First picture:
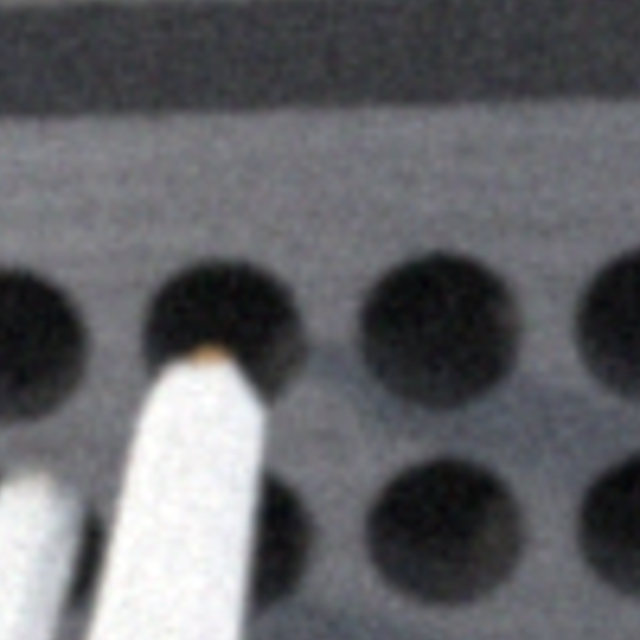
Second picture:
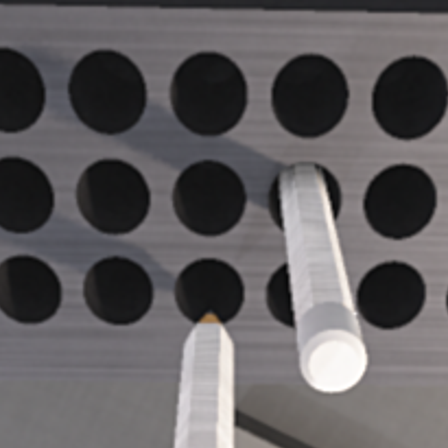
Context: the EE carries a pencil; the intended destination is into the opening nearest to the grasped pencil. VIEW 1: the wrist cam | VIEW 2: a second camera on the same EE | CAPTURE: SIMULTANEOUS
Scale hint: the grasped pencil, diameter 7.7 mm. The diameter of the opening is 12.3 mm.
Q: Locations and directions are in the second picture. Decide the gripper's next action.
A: It's lined up and straight, so guide it straight in.
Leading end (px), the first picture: (213, 352)
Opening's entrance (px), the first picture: (223, 338)
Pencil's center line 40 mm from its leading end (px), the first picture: (175, 574)
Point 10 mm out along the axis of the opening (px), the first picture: (215, 383)
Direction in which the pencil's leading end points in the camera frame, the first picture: [0.00, -0.33, 0.95]
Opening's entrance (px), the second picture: (209, 293)
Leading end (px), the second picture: (210, 313)
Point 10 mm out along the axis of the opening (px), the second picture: (208, 314)
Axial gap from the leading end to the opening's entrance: 7 mm
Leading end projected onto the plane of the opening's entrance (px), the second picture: (211, 299)
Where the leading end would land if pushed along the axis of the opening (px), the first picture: (219, 324)
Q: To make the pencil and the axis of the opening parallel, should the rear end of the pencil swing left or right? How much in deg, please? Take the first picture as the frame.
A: 0°
